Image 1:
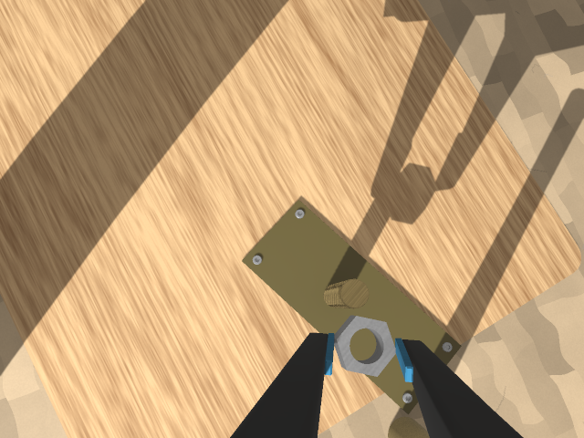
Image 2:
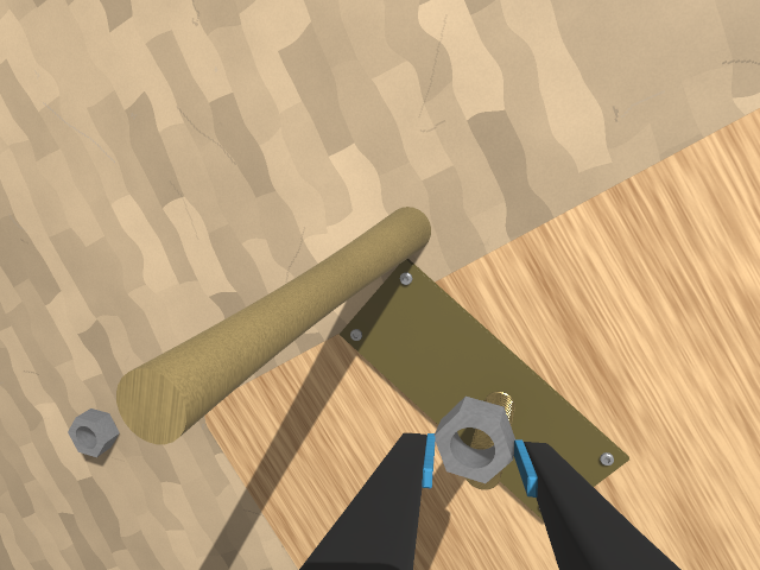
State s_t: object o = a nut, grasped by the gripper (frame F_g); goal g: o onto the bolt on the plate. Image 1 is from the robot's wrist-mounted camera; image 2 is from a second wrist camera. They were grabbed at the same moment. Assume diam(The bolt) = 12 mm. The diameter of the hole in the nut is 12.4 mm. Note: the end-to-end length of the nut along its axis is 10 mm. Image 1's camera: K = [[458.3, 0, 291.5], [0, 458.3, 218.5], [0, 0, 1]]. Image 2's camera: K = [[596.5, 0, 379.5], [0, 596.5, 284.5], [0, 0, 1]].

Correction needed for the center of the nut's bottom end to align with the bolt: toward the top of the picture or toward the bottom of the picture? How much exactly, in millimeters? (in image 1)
Up, 18.8 mm
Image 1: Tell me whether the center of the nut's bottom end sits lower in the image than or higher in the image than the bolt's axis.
Lower
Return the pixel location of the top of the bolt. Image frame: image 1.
[355, 293]
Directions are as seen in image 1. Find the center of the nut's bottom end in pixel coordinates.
[360, 343]
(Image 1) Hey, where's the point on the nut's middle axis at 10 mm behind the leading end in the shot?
[366, 345]
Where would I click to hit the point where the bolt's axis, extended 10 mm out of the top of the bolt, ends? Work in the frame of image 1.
[360, 293]
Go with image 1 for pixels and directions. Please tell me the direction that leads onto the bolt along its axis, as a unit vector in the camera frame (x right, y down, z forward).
[-0.08, 0.18, 0.98]
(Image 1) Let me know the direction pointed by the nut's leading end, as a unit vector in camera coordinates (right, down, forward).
[-0.08, 0.18, 0.98]
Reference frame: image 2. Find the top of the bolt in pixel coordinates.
[481, 473]
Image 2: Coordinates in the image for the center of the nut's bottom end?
[478, 430]
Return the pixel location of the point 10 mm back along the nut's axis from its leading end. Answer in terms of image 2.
[472, 447]
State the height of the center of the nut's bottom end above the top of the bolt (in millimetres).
7.1 mm
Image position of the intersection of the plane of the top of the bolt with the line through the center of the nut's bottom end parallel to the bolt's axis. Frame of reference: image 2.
[481, 418]
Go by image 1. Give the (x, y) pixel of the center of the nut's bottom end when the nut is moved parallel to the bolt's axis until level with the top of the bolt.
[356, 342]
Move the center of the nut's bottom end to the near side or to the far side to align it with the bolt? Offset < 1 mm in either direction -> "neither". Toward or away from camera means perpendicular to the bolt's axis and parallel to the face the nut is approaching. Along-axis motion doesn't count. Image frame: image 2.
Far side
